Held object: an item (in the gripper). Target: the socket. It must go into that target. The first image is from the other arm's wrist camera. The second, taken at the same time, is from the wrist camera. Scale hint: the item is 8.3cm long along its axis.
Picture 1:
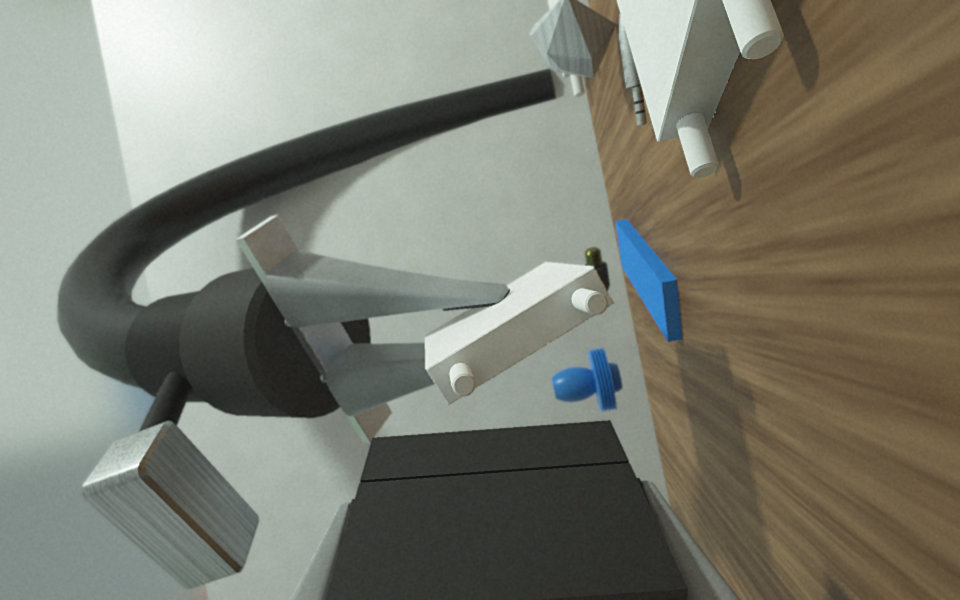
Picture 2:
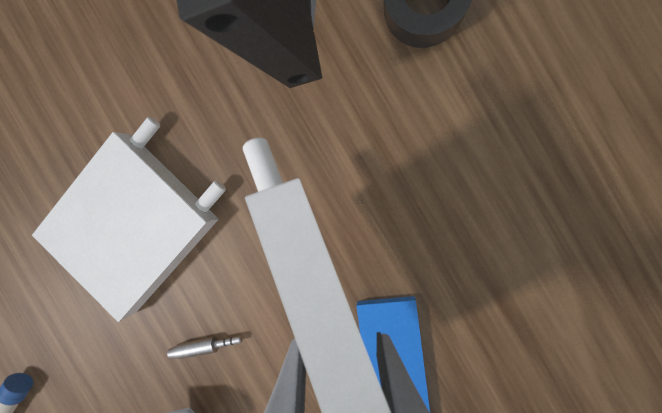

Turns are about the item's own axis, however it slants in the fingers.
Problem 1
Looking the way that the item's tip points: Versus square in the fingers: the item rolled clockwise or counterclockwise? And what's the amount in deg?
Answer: Clockwise, 6°
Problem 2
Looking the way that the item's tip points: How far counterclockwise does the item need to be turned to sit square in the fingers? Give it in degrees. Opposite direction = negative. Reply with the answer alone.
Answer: 6
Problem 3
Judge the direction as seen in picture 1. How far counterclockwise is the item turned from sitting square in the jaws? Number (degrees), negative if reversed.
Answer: 6
